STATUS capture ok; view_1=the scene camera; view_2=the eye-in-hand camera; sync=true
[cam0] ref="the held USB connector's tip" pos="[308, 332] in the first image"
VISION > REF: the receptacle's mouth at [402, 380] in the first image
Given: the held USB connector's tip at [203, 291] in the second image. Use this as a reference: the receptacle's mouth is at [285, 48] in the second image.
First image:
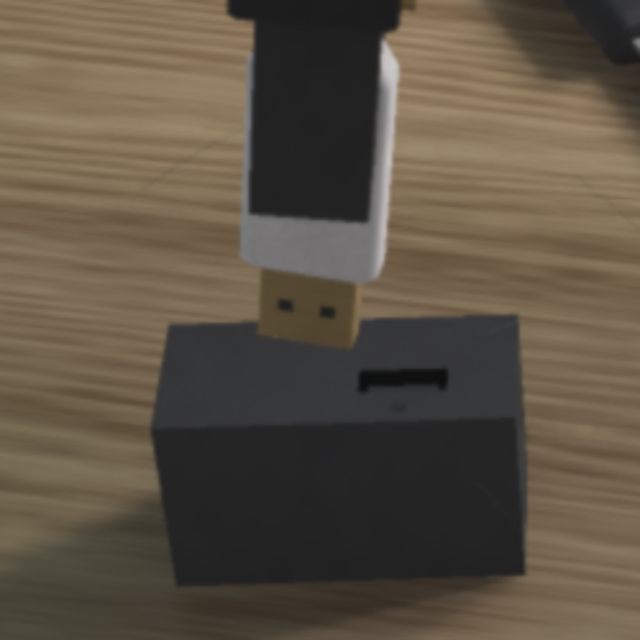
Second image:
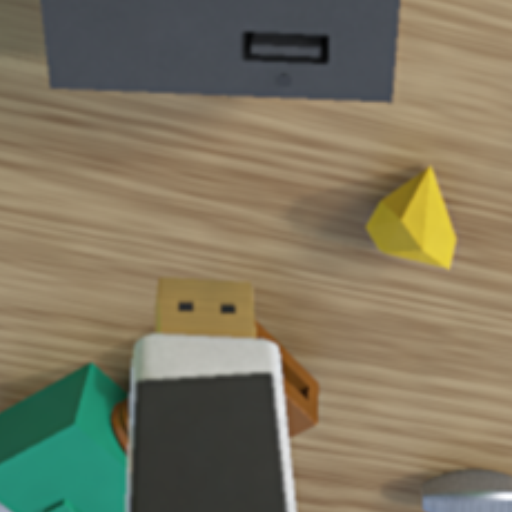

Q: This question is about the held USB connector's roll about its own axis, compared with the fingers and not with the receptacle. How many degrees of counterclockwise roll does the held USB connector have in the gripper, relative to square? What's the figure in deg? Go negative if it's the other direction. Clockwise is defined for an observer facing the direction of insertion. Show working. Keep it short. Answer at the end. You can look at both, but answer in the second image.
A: Across its leading end, its midline runs from [156, 288] to [249, 294]
Square in the fingers, that would run from [156, 293] to [250, 288]
So it's rolled about 8° clockwise
Final answer: -8
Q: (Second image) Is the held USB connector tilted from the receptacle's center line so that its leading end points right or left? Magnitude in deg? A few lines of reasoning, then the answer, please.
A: Leading end at [203, 291]
10 mm back along its center line: [205, 345]
If it were straight, that would be at [194, 345]
The difference has a component of 10.7 px right
At about 8.22 px/mm, that's 10.7 / 8.22 = 1.3 mm
Its rear end leans asin(1.3 / 10) = 7° that way, so its leading end points left
Final answer: 7 deg left
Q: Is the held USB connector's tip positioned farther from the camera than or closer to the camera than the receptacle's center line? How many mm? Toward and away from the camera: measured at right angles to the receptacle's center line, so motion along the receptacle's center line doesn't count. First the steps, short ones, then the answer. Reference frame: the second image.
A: The second image: leading end at [203, 291], receptacle at [285, 48]
The first image: leading end at [308, 332], receptacle at [402, 380]
Let g be the gap along the axis, d the offset away from the second image's camera, and s the offset to the right in the second image
s ≈ -6.3 mm
In the second image it looks 32.5 mm out along the axis: 0.48 g + 0.87 d + 0.04 s = 32.5
In the first image it looks 7.2 mm out along the axis: 0.76 g - 0.64 d - 0.15 s = 7.2
Solving: g = 27.3 mm, d = 22.6 mm
Final answer: 22.6 mm farther
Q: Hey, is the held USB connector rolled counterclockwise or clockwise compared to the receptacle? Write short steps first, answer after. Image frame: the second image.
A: Across its leading end, its midline runs from [156, 288] to [249, 294]
Matched to the receptacle, that would run from [156, 293] to [250, 288]
So it's rolled about 8° clockwise
Final answer: clockwise
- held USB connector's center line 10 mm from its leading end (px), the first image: [311, 270]
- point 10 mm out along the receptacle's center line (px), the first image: [397, 324]
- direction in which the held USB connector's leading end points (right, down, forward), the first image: [-0.14, 0.79, 0.59]
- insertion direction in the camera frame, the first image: [-0.01, 0.80, 0.60]
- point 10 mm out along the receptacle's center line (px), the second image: [281, 84]
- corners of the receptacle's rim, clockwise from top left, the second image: [241, 31], [329, 35], [328, 64], [242, 60]
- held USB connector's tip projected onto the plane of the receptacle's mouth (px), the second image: [223, 171]
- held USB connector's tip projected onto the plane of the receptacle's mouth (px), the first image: [326, 490]
